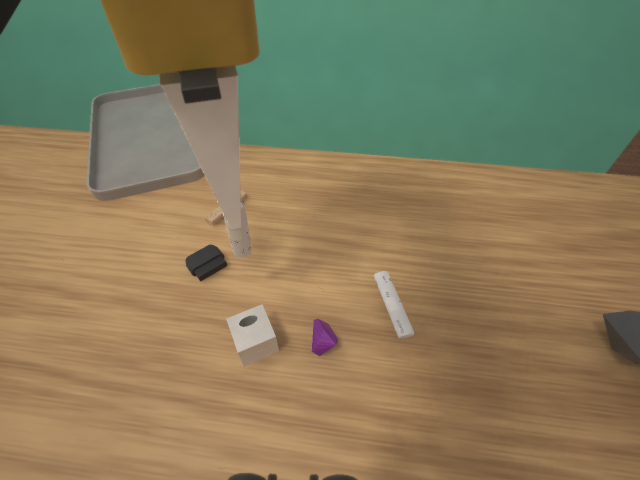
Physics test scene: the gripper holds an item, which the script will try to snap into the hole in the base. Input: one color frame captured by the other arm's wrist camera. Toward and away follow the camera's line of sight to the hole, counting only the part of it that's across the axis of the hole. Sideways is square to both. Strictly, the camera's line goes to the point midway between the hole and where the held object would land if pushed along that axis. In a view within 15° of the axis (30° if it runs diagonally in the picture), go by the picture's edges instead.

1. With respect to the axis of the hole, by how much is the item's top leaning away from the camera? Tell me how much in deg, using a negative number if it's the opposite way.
-11
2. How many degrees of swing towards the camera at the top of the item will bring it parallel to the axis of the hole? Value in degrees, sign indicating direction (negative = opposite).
-11
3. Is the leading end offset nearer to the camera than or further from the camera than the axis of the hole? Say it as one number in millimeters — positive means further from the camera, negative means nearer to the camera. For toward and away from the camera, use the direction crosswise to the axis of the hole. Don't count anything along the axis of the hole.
42.4
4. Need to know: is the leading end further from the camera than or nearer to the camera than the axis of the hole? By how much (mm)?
42.4 mm further
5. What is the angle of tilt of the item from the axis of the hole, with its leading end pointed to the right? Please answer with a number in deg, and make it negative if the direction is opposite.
-1
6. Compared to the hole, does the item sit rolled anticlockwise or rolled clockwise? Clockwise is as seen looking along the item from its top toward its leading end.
Clockwise
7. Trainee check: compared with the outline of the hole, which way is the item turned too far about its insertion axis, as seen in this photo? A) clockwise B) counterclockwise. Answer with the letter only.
A
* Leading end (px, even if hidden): [243, 252]
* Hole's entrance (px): [248, 321]
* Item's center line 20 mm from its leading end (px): [240, 241]
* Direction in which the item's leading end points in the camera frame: [-0.09, 0.48, 0.87]
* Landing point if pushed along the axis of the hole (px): [249, 276]
